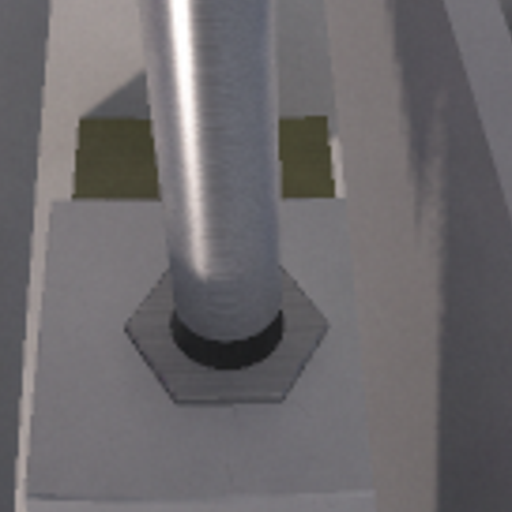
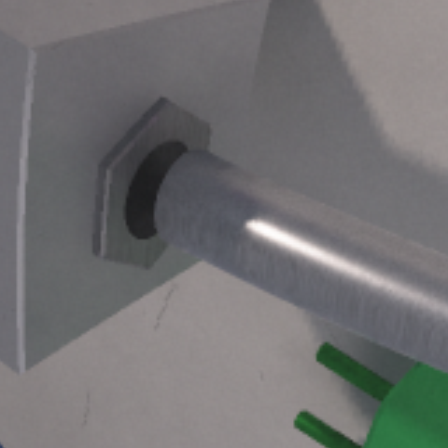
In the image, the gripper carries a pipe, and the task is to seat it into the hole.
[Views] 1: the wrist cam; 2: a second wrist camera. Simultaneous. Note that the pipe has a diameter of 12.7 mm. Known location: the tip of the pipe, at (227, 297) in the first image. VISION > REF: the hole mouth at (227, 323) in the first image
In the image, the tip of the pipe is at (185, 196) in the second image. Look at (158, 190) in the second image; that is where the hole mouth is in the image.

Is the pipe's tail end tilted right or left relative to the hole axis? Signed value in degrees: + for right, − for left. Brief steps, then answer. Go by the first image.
Tip at (227, 297)
30 mm back along its center line: (216, 139)
If it were straight, that would be at (231, 138)
The difference has a component of 14.8 px left
At about 9.84 px/mm, that's 14.8 / 9.84 = 1.5 mm
Its tail end leans asin(1.5 / 30) = 3° that way, so its tip points right
So: -3

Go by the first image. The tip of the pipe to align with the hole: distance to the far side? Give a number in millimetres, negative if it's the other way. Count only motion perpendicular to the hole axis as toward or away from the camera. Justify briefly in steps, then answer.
The first image: tip at (227, 297), hole at (227, 323)
The second image: tip at (185, 196), hole at (158, 190)
Let g be the gap along the axis, d the offset away from the first image's camera, and s the offset to the right in the first image
s ≈ 0.0 mm
In the first image it looks 3.2 mm out along the axis: 0.54 g + 0.84 d = 3.2
In the second image it looks 3.5 mm out along the axis: 0.85 g + 0.45 d + 0.28 s = 3.5
Solving: g = 3.2 mm, d = 1.8 mm
So: -1.8

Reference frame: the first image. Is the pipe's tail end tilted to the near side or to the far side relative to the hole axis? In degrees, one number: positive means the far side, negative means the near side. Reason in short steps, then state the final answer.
If it were straight, the pipe would be seen about 34° from end-on
It's seen about 34° from end-on
Its tail end leans 34 - 34 = 0°
So: 0

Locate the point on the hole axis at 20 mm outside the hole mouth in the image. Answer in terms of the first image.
(229, 227)

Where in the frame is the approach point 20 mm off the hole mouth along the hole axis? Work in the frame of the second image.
(281, 256)

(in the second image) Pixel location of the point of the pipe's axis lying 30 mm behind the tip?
(382, 287)

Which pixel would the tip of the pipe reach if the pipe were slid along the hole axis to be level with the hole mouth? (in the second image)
(167, 186)

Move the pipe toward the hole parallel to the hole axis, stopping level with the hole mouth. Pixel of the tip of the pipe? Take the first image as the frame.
(227, 311)
